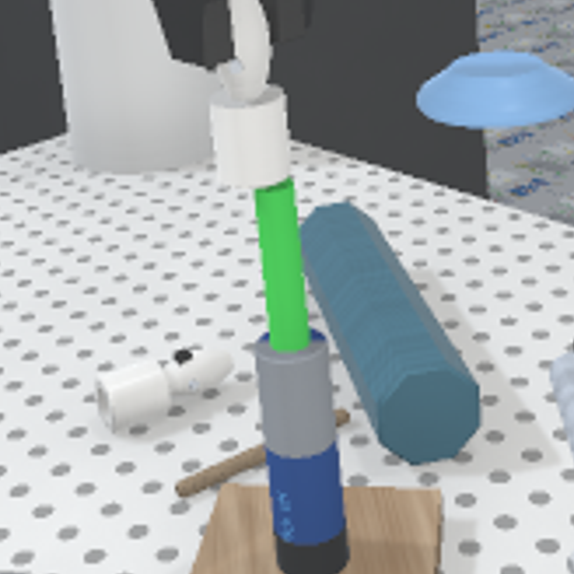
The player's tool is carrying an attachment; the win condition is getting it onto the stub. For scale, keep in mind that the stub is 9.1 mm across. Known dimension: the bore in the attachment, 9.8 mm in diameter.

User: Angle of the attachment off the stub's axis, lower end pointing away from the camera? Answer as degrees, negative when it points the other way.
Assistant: 0
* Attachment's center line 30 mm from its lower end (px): [240, 41]
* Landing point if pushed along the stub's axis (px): [256, 190]
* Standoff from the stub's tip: 3.6 mm
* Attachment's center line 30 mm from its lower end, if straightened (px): [240, 41]
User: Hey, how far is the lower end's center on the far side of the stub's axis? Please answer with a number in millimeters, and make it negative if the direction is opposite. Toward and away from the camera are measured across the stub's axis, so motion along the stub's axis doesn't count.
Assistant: -3.0
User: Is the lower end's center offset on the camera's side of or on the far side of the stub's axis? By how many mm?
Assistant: Camera's side, 3.0 mm
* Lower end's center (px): [254, 175]
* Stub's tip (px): [273, 183]
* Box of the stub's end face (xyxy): [253, 176, 294, 191]
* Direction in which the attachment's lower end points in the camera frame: [0.10, 0.97, 0.21]
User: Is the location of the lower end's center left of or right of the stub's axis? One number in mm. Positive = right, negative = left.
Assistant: -3.8
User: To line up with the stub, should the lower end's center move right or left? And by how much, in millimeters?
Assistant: Right, 3.8 mm
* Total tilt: 0°
